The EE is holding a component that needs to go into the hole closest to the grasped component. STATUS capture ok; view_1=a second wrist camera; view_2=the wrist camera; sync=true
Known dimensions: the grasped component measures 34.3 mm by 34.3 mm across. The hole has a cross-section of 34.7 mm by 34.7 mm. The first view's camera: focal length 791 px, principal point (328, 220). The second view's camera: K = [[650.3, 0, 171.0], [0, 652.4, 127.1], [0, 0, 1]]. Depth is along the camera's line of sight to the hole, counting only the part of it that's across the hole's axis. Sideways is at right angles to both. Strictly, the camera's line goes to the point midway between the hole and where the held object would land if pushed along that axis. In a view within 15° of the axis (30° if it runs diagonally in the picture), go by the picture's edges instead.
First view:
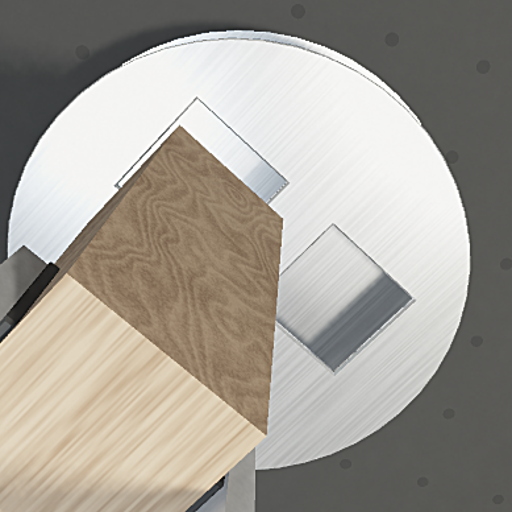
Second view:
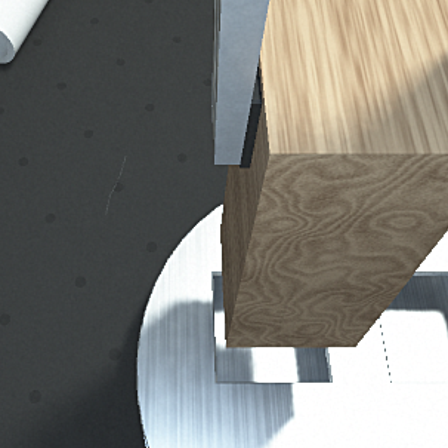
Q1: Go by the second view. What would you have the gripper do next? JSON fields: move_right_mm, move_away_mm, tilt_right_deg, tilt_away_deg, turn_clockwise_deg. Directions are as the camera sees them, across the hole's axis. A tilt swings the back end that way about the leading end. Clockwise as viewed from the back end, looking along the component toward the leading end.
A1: {"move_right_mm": 0.0, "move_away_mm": -0.1, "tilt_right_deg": 0, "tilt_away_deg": 0, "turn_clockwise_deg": 0}
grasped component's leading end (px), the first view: (186, 220)
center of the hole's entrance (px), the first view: (202, 184)
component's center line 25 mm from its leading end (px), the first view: (170, 256)
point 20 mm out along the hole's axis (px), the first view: (193, 204)
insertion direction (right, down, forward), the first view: [-0.03, -0.31, 0.95]
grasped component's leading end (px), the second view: (284, 285)
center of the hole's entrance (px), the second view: (269, 324)
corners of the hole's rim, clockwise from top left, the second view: (213, 273), (316, 273), (330, 381), (217, 381)
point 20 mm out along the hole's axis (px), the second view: (277, 302)
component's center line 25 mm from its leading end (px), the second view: (298, 247)
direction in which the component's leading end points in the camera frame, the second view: [0.00, 0.57, 0.82]
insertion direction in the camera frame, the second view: [0.00, 0.57, 0.82]
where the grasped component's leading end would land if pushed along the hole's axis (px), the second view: (269, 324)
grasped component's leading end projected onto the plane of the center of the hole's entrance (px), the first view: (202, 184)
